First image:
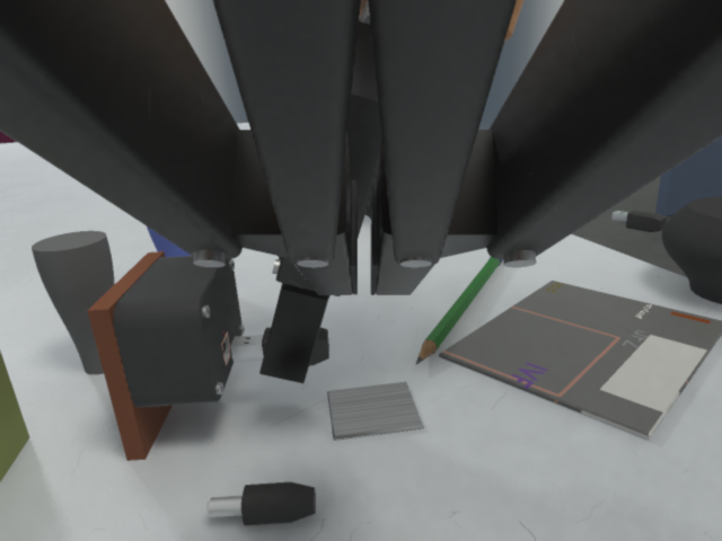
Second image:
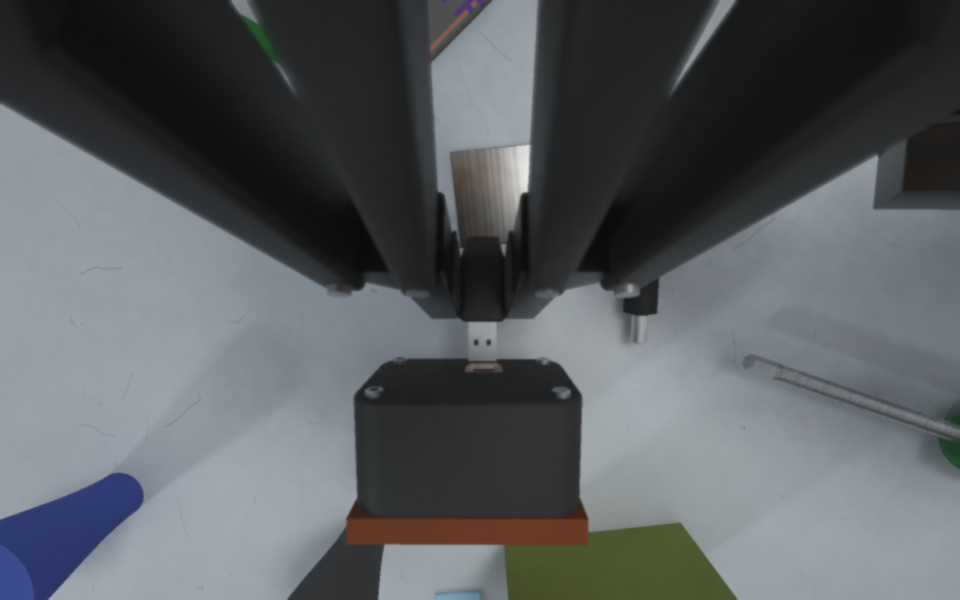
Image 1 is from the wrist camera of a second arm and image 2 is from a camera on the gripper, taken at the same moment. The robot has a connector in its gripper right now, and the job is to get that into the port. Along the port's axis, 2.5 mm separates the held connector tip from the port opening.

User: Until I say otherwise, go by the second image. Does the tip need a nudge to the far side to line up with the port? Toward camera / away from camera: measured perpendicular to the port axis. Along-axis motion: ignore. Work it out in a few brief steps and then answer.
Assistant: The second image: tip at [482, 358], port at [483, 367]
The first image: tip at [233, 350], port at [226, 349]
Let g be the gap along the axis, d the offset away from the second image's camera, and s the offset to the right in the second image
s ≈ -0.4 mm
In the second image it looks 2.6 mm out along the axis: 0.96 g + 0.27 d = 2.6
In the first image it looks 0.5 mm across the axis (down is positive): 0.88 d + 0.47 s = 0.5
Solving: g = 2.5 mm, d = 0.8 mm
Final answer: no
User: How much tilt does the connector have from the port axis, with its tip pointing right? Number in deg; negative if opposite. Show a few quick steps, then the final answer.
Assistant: Tip at [482, 358]
30 mm back along its center line: [482, 257]
If it were straight, that would be at [482, 257]
The difference has a component of 0.0 px right
At about 3.44 px/mm, that's 0.0 / 3.44 = 0.0 mm
Its tail end leans asin(0.0 / 30) = 0° that way
Final answer: 0
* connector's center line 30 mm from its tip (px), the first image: [312, 344]
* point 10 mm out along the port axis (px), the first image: [252, 347]
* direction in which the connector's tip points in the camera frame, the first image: [-1.00, 0.06, -0.02]
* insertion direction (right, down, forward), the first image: [-1.00, 0.06, -0.02]
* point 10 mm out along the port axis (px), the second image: [483, 334]
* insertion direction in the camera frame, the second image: [0.00, 0.99, 0.11]
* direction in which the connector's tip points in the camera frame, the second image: [0.00, 0.99, 0.11]
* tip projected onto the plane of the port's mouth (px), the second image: [482, 366]
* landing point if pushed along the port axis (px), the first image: [226, 350]
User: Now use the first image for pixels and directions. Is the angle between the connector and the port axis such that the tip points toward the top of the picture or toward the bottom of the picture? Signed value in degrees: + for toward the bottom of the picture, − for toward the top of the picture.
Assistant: 0
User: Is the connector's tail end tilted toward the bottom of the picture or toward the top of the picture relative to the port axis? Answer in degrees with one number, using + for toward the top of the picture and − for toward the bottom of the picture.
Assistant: 0
